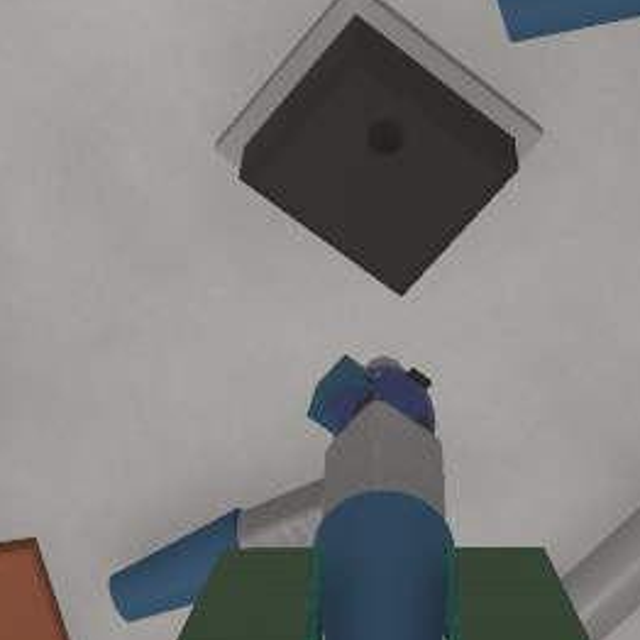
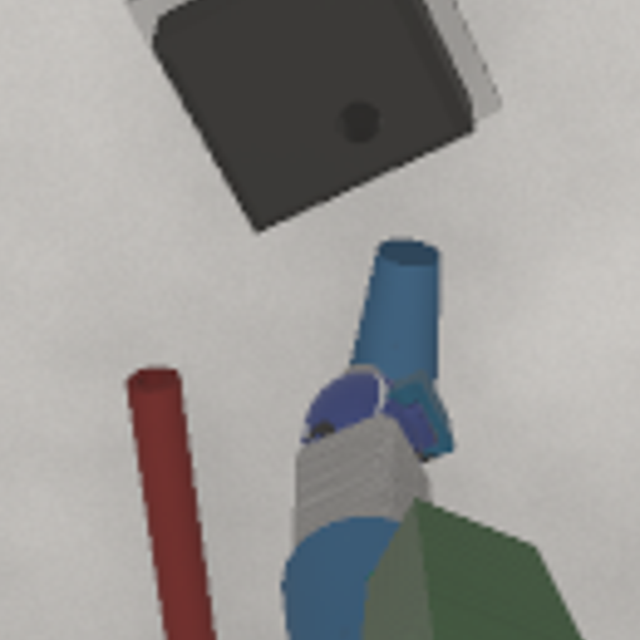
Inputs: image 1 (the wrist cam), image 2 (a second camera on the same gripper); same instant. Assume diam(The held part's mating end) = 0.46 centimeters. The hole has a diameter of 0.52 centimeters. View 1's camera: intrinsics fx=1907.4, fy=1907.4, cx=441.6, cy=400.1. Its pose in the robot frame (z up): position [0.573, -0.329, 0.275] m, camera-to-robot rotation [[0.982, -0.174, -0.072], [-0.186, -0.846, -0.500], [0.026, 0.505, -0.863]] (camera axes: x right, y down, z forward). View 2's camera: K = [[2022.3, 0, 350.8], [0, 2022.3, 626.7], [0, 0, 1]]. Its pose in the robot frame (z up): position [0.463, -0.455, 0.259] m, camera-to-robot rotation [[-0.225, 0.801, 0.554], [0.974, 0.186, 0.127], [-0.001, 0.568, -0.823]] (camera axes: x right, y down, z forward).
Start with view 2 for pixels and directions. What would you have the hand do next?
It's lined up and straight, so slide it straight in.
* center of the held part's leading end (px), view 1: (383, 373)
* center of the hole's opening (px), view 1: (385, 138)
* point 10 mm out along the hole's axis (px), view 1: (385, 165)
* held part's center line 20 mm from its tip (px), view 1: (383, 466)
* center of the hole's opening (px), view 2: (359, 123)
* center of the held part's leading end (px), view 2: (362, 384)
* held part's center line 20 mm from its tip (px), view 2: (364, 491)
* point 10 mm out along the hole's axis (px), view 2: (359, 153)
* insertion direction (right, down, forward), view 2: [0.00, -0.57, 0.82]
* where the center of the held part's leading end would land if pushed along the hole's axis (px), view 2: (360, 121)
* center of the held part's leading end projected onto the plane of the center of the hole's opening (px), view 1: (383, 138)
